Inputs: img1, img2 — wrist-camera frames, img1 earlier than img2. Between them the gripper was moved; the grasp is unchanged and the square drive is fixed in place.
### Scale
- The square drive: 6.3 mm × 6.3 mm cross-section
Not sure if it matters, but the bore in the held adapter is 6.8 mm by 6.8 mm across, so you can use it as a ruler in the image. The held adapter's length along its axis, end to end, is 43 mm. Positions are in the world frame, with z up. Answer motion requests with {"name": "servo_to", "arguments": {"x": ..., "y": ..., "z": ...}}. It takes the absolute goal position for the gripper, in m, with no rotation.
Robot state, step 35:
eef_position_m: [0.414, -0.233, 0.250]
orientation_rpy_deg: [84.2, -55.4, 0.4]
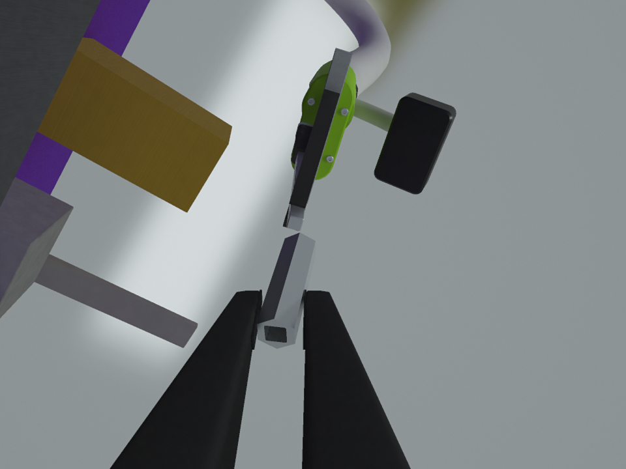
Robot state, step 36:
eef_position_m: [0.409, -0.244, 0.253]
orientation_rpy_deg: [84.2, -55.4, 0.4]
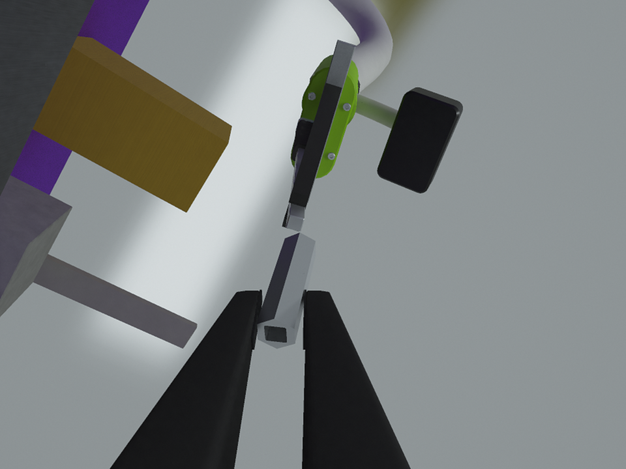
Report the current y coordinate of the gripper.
-0.244 m

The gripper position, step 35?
[0.414, -0.233, 0.250]
